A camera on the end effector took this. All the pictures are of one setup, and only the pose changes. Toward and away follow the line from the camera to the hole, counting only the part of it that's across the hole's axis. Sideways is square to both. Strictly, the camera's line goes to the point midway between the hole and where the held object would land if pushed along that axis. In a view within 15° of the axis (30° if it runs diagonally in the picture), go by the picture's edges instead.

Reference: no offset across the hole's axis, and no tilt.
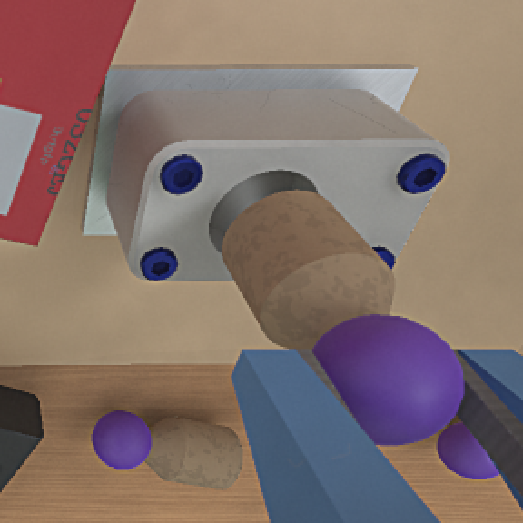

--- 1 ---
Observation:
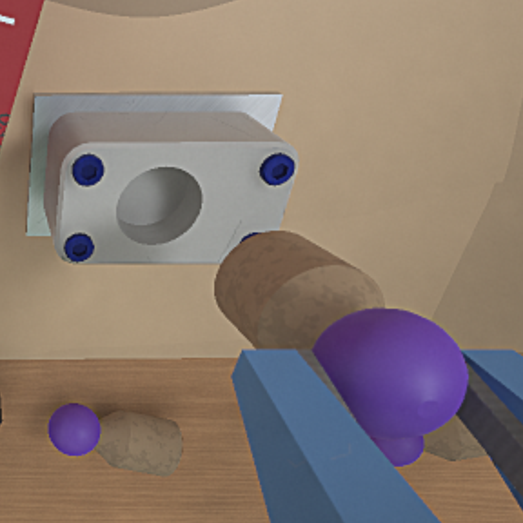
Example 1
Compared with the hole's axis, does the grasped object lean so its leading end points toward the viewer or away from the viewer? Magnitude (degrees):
away, 8 degrees
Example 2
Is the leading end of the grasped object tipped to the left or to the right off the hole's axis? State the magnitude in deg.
left, 6 degrees
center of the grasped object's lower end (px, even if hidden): (266, 280)
